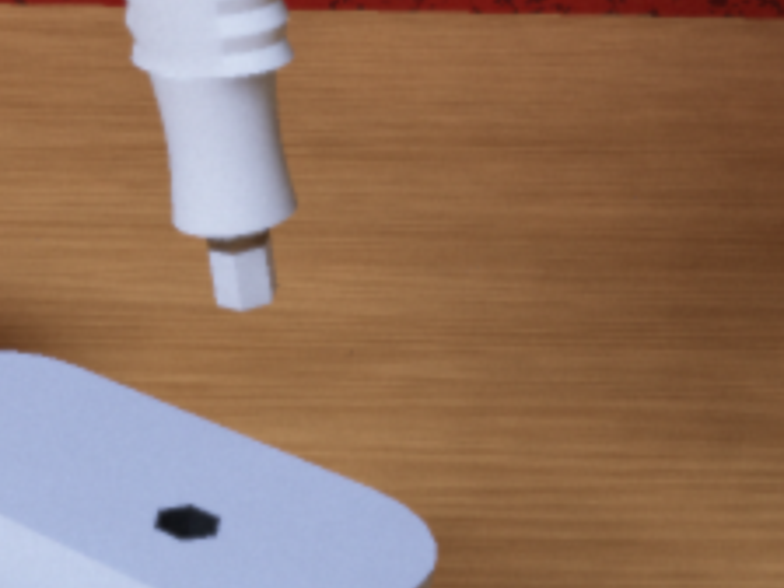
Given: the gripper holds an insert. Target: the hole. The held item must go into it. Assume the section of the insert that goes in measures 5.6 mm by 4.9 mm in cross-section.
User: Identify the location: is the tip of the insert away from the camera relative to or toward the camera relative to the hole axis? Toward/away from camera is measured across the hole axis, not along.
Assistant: Away
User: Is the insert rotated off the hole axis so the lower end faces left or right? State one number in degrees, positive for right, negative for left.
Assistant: +13
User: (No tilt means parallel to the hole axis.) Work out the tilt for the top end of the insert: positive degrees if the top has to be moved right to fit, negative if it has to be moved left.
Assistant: +13°
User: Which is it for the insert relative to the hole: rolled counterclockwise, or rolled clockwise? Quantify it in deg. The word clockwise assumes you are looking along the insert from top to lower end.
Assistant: Clockwise, 6 degrees
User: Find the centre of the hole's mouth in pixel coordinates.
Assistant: (187, 522)
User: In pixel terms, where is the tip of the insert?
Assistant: (247, 297)
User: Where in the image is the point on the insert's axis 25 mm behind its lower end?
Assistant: (206, 22)
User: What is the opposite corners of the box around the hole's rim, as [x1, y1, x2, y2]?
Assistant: [154, 505, 220, 541]
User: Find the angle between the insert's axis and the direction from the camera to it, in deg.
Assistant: 66 degrees
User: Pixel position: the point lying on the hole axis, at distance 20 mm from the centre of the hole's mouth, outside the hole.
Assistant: (205, 321)
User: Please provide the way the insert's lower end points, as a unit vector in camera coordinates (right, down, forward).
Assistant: [0.19, 0.87, 0.46]
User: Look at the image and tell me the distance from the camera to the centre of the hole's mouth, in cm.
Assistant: 18.0 cm
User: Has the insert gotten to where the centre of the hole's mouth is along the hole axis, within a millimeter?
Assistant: No
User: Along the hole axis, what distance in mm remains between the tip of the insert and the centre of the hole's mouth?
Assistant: 19.3 mm
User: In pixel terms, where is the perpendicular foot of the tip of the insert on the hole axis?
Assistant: (205, 329)
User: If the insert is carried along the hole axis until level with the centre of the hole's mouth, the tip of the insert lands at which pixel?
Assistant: (228, 486)
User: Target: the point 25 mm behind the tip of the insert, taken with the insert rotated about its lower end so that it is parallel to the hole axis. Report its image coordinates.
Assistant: (276, 19)
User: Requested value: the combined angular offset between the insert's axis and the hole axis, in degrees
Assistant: 13 degrees
